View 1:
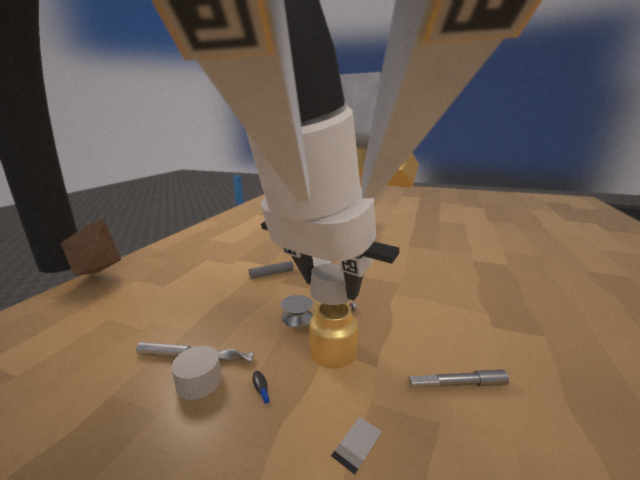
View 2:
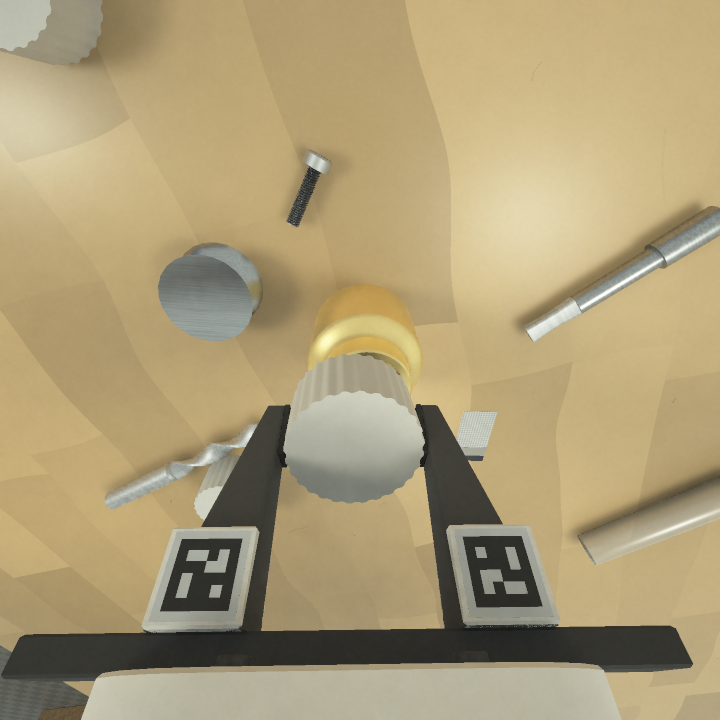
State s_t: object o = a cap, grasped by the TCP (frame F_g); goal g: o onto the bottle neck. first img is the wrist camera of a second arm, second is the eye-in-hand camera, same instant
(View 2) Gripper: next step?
Tilt the cap's back end 3° left and 5° away from the camera, pivoting on its leading end. Move the cap 5 mm right and 2 mm away from the camera. Then guide it straight on.
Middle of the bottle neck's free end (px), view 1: [333, 308]
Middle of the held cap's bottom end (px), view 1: [330, 294]
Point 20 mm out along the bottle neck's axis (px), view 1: [334, 288]
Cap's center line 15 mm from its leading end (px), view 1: [332, 278]
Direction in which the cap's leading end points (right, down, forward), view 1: [-0.07, 0.95, 0.31]
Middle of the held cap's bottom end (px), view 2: [351, 406]
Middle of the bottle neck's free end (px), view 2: [366, 390]
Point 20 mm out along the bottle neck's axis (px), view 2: [369, 431]
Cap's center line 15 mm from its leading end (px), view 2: [353, 437]
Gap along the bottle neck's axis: 12 mm
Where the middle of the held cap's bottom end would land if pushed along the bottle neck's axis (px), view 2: [351, 384]
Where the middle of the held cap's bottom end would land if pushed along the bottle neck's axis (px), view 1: [330, 305]
